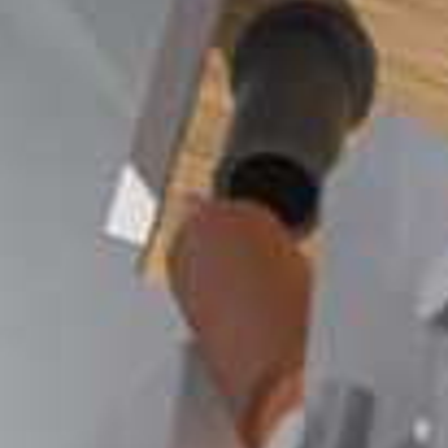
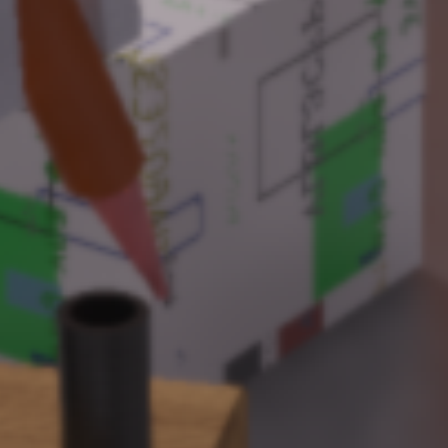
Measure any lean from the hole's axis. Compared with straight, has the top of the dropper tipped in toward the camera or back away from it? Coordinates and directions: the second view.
It has tipped 18 degrees in toward the camera.
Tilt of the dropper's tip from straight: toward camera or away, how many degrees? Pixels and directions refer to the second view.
Away, 18°
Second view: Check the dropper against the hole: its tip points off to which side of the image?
Right
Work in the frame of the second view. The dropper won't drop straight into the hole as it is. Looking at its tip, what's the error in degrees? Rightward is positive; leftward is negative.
+17°
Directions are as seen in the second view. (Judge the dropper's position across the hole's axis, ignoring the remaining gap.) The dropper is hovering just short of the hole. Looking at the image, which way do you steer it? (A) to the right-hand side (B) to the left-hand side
B
